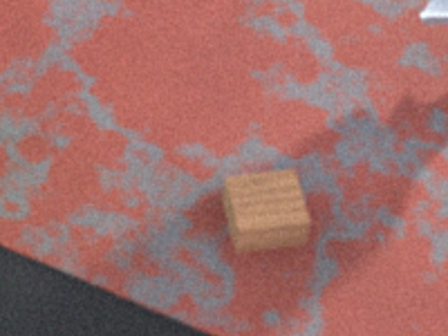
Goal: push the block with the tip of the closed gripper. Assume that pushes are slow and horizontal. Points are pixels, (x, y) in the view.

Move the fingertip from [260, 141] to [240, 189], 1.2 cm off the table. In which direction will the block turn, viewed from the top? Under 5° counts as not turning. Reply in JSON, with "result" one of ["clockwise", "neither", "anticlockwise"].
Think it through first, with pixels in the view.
In the view, it goes mostly down.
The center of mass is at [265, 210].
The push's line passes left of the center of mass.
Pushing down, left of the center of mass, turns it counterclockwise.
Answer: {"result": "anticlockwise"}
